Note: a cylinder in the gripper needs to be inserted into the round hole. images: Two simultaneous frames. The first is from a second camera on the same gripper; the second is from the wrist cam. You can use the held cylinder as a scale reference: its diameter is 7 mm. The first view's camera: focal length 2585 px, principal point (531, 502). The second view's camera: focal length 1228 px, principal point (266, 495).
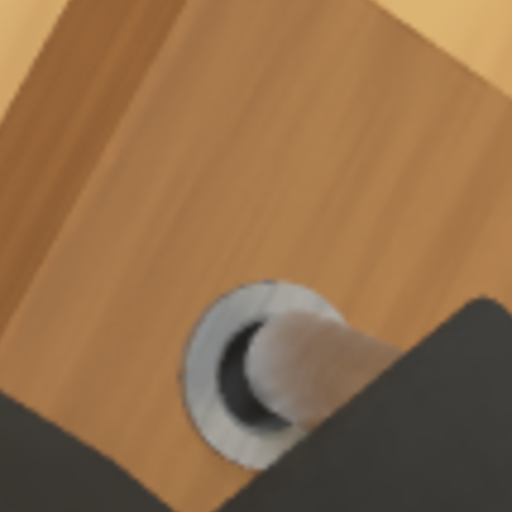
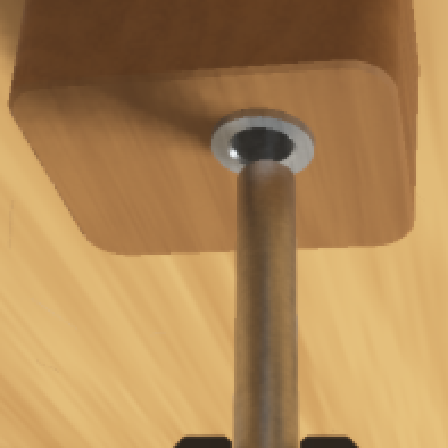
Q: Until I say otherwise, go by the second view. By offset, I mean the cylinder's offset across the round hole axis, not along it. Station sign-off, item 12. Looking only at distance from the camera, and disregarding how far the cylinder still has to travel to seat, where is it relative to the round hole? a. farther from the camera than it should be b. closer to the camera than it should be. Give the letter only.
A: a
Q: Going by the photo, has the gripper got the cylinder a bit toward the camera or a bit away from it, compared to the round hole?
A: A bit away from the camera, 0.8 mm.
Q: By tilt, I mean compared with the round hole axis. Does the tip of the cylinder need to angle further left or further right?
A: Further right
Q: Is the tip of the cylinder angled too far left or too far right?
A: Too far left
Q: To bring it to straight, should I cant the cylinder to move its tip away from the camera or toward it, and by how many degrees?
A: Tip toward the camera, 9°
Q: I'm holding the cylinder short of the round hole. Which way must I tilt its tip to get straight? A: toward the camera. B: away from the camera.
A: A
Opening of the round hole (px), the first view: (274, 376)
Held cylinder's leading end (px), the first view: (299, 363)
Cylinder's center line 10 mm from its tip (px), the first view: (344, 387)
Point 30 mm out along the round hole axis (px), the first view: (494, 415)
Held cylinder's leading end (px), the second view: (266, 181)
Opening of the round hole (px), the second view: (262, 148)
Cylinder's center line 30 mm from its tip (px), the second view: (266, 391)
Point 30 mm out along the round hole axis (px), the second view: (244, 374)
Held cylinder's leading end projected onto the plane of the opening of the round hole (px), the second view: (268, 153)
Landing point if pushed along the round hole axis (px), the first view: (274, 359)
